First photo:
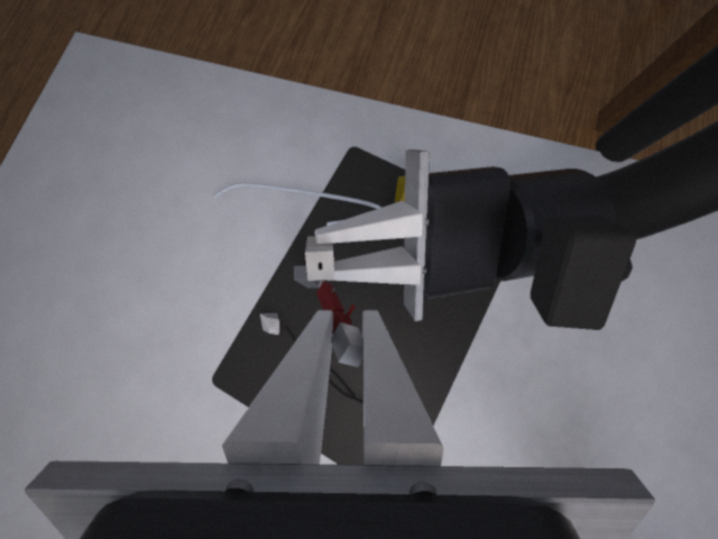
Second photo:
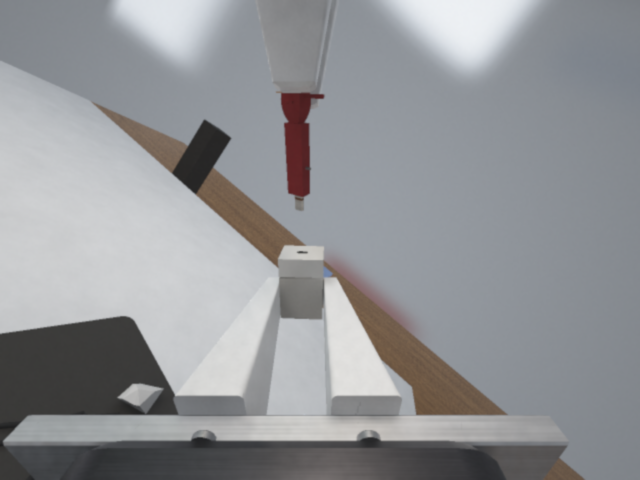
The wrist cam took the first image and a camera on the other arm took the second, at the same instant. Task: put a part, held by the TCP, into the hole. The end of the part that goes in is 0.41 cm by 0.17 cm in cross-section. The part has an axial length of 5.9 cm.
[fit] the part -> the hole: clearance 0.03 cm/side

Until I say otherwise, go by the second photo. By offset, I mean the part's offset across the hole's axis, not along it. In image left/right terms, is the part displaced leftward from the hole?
Yes
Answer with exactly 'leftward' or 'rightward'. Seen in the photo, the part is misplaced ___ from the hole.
leftward
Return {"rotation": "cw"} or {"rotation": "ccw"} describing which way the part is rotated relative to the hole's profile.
{"rotation": "cw"}
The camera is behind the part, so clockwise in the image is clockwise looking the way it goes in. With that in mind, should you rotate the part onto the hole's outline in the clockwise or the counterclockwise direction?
Rotate it in the counterclockwise direction.
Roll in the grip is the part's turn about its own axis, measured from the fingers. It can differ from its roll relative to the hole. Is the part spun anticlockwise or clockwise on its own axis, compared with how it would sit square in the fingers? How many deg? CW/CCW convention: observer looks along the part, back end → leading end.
Hard to tell from this view: somewhere between 49° clockwise and 11° clockwise. A closer look or another angle would help.
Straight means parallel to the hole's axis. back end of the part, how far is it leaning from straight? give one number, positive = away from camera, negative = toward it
-12°
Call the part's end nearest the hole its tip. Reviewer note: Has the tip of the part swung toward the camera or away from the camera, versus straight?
The tip has swung 12° away from the camera.
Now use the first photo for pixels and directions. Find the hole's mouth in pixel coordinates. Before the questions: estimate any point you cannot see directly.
[320, 266]
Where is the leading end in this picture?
[320, 282]
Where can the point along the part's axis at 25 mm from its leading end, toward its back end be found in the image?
[331, 306]
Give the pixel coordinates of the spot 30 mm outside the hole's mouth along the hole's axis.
[319, 291]
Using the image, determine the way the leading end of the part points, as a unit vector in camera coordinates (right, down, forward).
[-0.30, -0.39, 0.87]
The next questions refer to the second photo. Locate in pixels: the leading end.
[299, 209]
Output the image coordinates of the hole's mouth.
[302, 252]
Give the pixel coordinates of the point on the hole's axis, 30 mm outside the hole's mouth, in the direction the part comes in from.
[301, 182]
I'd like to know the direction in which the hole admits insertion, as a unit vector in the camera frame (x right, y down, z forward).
[-0.01, 0.95, 0.32]
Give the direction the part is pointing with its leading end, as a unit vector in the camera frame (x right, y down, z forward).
[0.00, 0.86, 0.51]
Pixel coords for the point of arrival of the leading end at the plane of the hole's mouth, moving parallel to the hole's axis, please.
[300, 252]
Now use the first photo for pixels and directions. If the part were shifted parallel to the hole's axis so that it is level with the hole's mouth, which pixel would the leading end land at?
[321, 267]
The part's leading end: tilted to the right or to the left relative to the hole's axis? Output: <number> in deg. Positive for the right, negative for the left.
-12
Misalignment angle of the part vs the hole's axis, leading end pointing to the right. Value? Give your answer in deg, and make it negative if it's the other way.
-12
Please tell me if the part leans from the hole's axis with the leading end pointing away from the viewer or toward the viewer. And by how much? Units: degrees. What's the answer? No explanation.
Away, 1°
